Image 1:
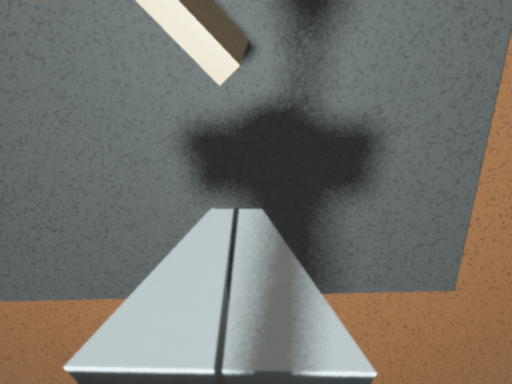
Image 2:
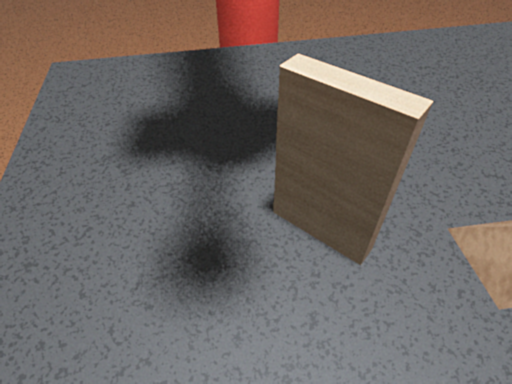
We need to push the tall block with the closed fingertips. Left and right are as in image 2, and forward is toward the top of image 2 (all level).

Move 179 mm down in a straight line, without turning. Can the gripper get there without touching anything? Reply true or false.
true
